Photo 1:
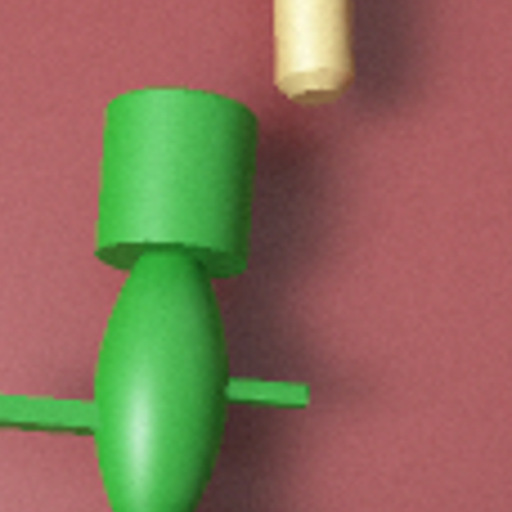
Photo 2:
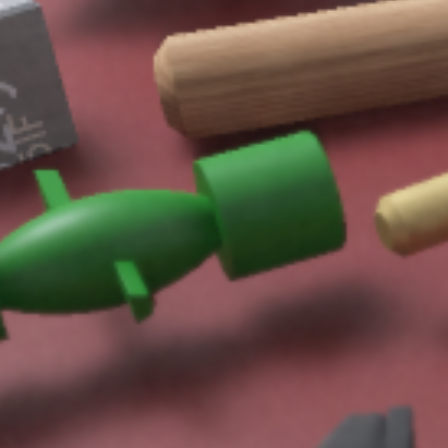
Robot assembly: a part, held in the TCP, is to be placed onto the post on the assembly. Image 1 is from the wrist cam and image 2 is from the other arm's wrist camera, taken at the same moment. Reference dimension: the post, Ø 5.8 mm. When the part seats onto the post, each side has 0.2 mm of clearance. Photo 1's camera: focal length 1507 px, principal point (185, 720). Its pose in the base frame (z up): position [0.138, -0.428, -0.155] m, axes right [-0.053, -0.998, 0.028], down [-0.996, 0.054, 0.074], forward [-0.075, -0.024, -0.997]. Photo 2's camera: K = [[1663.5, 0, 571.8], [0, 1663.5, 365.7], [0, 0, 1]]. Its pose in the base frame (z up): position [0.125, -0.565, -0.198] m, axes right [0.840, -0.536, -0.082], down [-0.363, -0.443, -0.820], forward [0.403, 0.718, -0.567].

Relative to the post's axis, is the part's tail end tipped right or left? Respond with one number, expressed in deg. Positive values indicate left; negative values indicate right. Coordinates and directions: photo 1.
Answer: 7
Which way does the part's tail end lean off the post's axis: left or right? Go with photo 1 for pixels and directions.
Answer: Left
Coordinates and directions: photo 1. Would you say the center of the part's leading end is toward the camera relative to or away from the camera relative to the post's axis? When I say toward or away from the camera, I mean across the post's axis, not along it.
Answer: Toward
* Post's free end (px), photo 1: (316, 97)
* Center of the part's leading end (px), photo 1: (182, 113)
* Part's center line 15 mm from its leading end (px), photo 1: (167, 316)
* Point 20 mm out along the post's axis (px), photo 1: (328, 366)
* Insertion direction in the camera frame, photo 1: [-0.05, -1.00, -0.08]
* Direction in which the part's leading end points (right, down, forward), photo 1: [0.08, -0.99, -0.06]
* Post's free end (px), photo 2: (383, 231)
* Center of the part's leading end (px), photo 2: (326, 190)
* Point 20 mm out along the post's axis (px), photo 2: (175, 309)
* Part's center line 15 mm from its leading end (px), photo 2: (169, 233)
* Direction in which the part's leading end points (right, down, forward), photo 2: [0.90, -0.30, 0.31]
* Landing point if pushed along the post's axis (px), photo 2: (334, 187)
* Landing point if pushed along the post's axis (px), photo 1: (182, 101)
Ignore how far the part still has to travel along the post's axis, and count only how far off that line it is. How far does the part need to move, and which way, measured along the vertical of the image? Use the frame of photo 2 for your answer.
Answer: 5.3 mm toward the bottom
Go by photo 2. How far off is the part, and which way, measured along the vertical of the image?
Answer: 5.3 mm toward the top
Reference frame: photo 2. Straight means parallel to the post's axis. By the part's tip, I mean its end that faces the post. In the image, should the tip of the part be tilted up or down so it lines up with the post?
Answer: up
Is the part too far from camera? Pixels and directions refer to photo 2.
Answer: Yes
